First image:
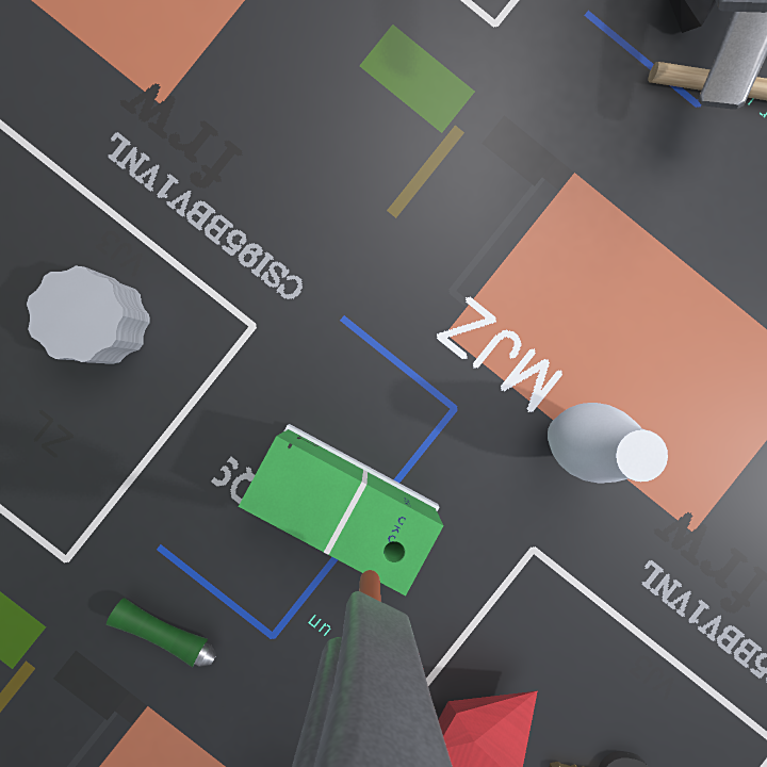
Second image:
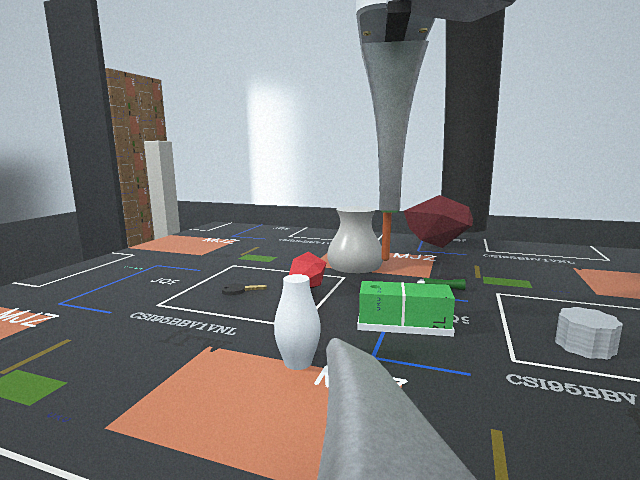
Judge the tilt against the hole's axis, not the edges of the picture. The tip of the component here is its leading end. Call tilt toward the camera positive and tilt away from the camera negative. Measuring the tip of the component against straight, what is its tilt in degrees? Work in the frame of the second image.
-2.2°
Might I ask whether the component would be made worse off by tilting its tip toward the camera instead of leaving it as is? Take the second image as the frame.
No
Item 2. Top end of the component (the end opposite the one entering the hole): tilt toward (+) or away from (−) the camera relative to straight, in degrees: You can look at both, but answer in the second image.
2.2°
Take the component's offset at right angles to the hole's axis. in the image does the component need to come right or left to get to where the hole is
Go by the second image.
left
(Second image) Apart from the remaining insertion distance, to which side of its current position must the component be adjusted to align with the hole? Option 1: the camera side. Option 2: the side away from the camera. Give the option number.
1
